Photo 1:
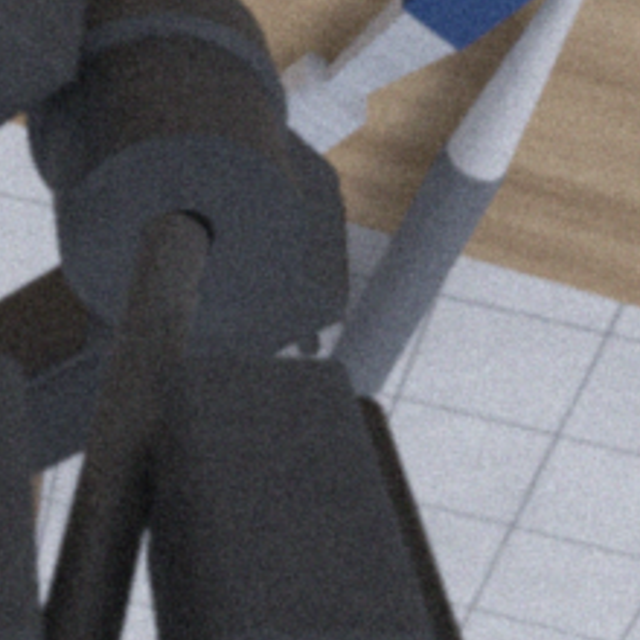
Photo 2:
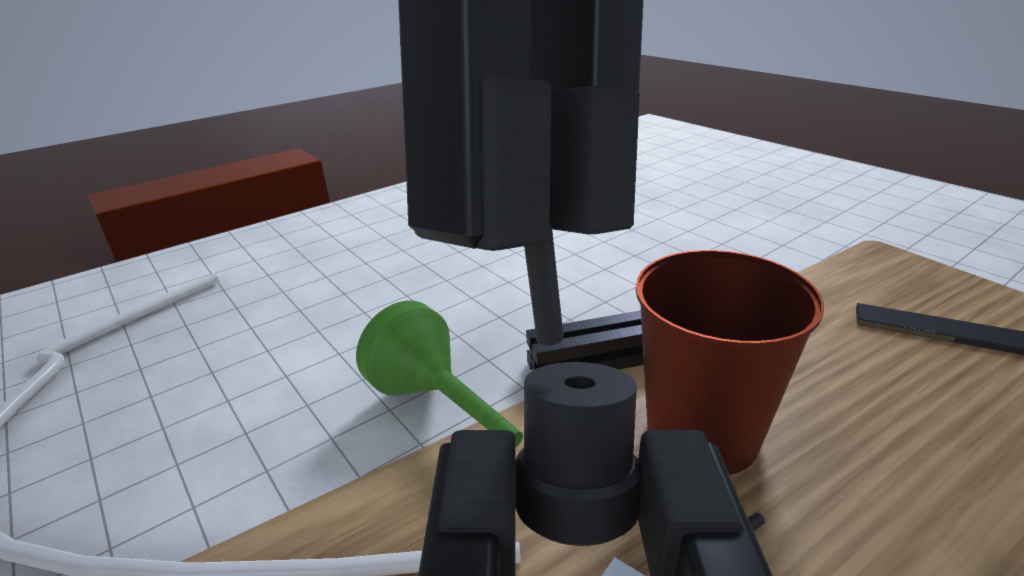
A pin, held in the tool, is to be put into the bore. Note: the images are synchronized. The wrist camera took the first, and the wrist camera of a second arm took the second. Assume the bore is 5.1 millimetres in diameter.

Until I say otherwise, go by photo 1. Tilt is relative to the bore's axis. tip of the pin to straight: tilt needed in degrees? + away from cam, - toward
+3°

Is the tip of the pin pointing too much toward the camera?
Yes

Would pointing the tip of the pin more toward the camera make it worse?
Yes

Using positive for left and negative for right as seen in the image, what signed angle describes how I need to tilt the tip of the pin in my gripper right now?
17°

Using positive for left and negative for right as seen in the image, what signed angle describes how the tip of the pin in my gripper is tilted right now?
-17°

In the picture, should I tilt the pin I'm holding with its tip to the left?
Yes

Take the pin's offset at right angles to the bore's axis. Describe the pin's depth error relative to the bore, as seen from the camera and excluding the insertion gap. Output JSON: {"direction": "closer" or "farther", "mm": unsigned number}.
{"direction": "closer", "mm": 5.5}

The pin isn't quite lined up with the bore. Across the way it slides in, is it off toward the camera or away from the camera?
toward
